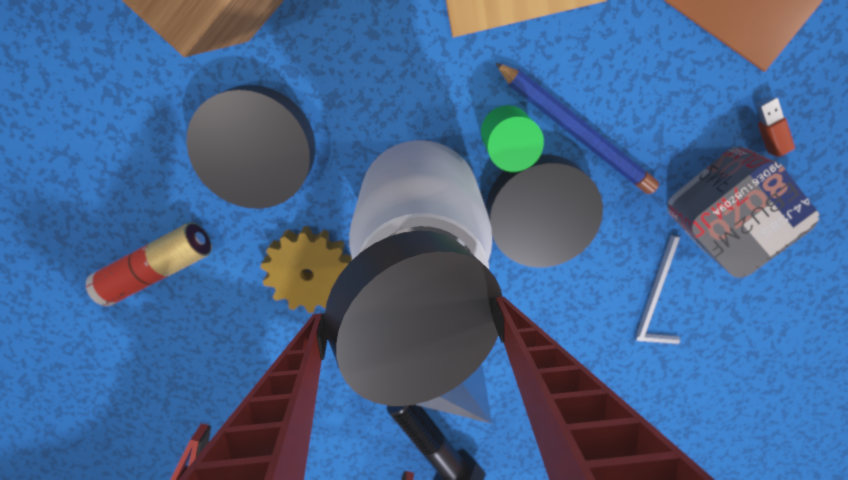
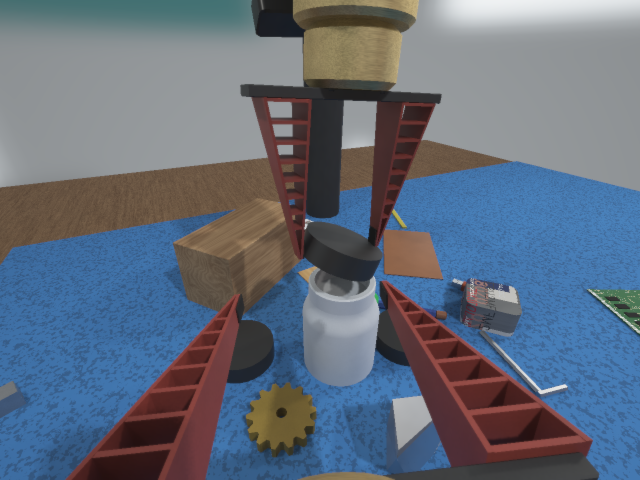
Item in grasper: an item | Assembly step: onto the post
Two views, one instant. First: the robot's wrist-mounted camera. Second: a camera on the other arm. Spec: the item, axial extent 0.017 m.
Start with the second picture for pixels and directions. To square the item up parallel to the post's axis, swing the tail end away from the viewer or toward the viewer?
toward

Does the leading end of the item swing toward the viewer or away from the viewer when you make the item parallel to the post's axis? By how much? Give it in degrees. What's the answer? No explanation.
away, 9 deg

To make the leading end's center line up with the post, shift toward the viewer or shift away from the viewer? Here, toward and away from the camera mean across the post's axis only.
away

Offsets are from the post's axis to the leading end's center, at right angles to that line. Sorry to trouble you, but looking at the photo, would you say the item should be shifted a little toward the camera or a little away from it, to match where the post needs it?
away

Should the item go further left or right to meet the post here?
right

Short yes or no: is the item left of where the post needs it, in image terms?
Yes

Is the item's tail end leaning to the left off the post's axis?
no

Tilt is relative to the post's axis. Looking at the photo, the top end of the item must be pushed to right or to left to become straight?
left
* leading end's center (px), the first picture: (407, 306)
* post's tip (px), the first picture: (421, 276)
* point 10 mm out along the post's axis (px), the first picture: (422, 289)
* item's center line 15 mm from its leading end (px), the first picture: (422, 329)
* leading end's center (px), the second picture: (336, 259)
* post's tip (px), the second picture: (342, 279)
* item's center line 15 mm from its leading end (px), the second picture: (344, 242)
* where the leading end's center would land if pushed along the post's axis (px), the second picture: (335, 281)
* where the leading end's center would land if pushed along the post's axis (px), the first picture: (407, 278)
